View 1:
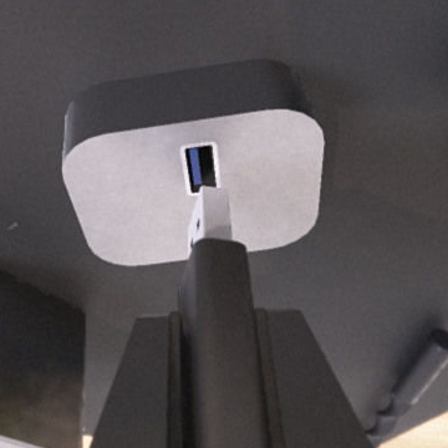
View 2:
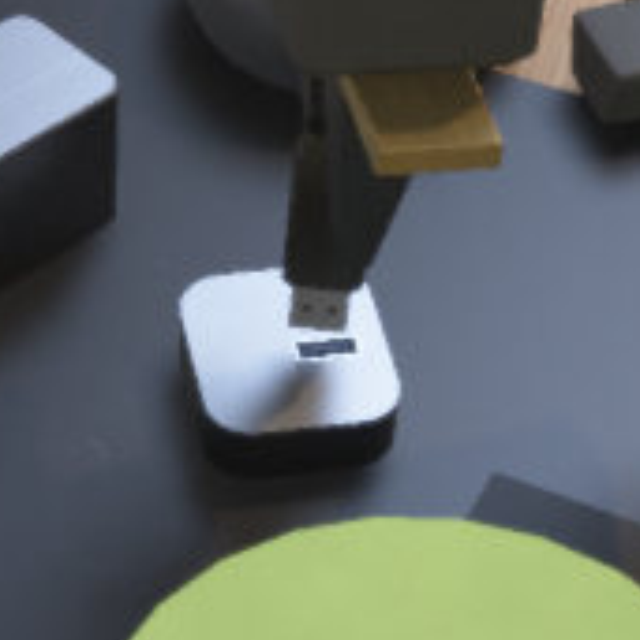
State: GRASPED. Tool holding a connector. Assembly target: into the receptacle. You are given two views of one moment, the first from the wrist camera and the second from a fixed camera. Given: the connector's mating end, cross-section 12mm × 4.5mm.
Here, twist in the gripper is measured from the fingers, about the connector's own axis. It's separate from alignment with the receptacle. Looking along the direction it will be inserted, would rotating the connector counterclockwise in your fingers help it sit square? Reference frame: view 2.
Yes
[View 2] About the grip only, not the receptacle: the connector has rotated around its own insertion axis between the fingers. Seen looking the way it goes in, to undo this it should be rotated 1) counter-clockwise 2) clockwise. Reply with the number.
1
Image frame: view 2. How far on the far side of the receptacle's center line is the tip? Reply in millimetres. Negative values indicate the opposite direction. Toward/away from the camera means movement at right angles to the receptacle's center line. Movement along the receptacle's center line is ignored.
-0.5
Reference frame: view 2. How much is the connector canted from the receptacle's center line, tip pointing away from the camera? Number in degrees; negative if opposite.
-5
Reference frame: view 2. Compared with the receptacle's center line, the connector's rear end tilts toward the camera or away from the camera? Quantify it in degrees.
5° away
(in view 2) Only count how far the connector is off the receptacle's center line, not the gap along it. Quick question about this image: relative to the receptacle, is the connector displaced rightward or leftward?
It's displaced leftward.
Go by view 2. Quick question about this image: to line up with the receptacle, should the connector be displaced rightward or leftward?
It should be displaced rightward.
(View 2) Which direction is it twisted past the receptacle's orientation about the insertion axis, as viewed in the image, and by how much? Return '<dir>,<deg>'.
clockwise,17
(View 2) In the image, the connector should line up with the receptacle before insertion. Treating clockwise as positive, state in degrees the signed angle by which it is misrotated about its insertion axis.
+17°
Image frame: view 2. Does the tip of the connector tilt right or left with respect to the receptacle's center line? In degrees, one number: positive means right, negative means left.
-2
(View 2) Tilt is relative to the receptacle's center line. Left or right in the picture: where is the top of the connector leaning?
Right
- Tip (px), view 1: (206, 209)
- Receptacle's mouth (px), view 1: (201, 169)
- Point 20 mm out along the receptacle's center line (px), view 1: (218, 267)
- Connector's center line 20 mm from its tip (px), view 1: (213, 316)
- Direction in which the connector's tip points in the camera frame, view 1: [0.05, -0.64, 0.77]
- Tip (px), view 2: (317, 324)
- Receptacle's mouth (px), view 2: (327, 348)
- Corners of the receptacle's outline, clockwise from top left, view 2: (295, 343), (353, 336), (358, 352), (300, 359)
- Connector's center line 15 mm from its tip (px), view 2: (324, 266)
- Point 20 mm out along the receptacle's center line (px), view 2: (332, 278)
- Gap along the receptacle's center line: 7.1 mm
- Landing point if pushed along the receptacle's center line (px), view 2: (315, 348)
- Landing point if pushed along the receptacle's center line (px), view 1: (201, 178)
